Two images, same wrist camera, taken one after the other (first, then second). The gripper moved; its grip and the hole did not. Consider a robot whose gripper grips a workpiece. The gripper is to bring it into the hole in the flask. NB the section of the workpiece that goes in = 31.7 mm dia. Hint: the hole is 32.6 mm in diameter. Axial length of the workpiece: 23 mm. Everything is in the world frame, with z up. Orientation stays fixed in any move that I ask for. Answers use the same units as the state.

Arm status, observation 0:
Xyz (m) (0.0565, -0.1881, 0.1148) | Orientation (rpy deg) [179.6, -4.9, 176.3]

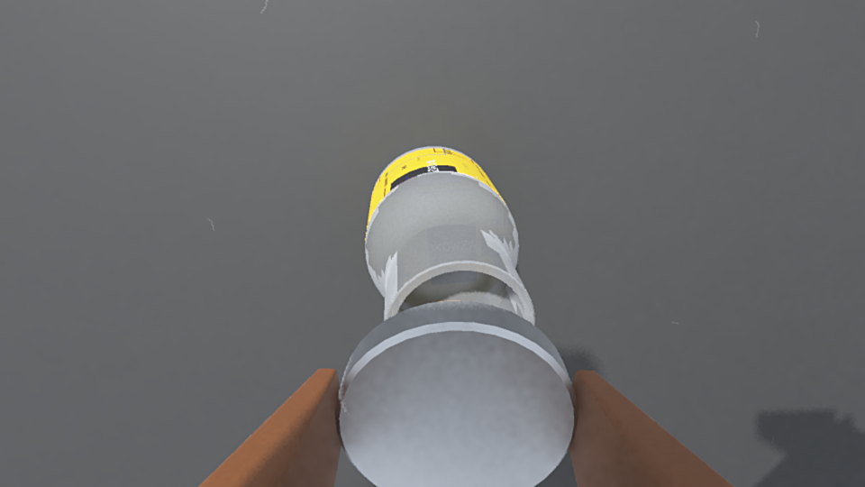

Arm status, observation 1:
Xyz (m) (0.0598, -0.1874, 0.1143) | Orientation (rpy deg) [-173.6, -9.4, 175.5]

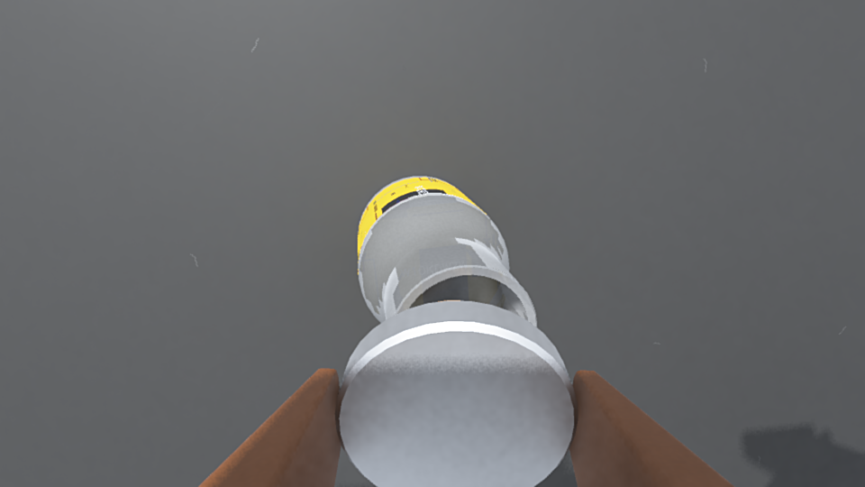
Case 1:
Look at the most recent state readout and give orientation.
[-173.6, -9.4, 175.5]
